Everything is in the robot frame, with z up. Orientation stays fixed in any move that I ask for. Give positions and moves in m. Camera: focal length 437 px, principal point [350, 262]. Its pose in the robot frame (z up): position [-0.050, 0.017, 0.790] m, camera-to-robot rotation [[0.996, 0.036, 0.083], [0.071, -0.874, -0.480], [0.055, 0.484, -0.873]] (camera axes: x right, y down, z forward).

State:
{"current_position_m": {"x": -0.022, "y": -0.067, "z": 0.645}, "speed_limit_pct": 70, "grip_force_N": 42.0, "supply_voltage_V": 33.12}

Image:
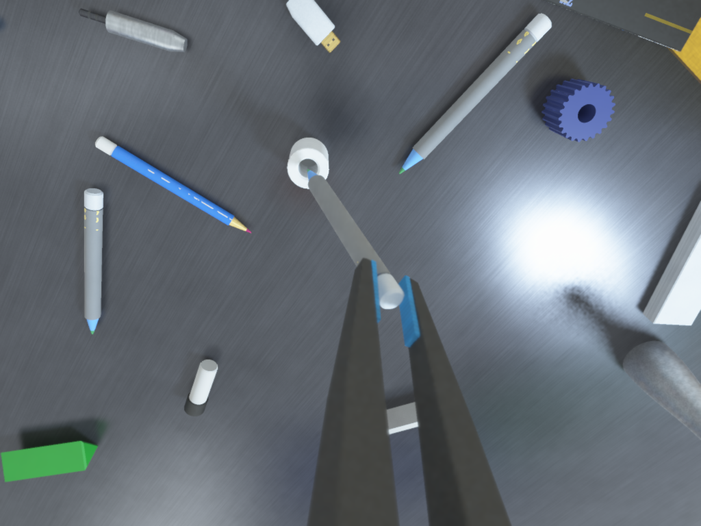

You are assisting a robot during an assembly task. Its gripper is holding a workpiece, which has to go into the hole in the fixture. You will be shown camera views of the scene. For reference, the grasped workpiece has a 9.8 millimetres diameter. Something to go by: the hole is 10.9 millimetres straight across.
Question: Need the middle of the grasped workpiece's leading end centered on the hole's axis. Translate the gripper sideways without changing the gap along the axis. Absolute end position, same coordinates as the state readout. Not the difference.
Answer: {"x": -0.022, "y": -0.067, "z": 0.645}

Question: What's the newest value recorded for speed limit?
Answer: 70%
